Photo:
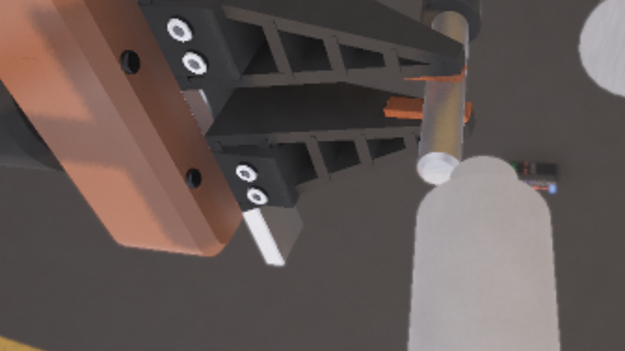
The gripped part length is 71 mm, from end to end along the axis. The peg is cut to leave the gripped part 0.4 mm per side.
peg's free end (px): [438, 172]
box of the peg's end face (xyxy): [422, 160, 455, 184]
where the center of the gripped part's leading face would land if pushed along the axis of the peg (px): [484, 148]
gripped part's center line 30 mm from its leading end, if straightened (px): [479, 303]
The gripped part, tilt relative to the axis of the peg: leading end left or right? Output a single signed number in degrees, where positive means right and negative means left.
-1
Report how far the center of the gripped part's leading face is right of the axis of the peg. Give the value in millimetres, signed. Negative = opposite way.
9.0
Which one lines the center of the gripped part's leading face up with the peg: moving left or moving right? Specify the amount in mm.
left, 9.0 mm
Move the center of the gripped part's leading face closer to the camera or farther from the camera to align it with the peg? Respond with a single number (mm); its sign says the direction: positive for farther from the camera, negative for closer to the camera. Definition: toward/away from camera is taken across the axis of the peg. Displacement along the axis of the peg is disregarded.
7.5
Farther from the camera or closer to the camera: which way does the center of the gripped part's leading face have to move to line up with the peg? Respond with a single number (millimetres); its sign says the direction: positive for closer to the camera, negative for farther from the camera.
-7.5
